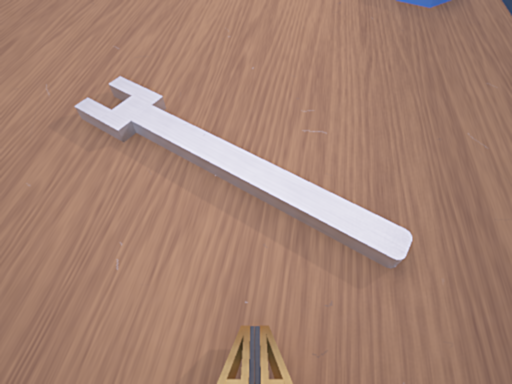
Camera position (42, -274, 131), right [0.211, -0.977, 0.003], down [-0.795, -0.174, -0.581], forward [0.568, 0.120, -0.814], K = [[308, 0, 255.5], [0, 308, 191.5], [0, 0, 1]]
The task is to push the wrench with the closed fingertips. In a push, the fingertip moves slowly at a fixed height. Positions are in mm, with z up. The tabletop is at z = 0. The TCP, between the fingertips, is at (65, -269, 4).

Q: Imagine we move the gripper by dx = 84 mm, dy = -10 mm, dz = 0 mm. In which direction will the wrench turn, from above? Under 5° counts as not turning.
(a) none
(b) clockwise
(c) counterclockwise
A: c

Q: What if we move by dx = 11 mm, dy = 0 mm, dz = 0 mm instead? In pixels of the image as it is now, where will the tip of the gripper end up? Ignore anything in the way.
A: (260, 305)
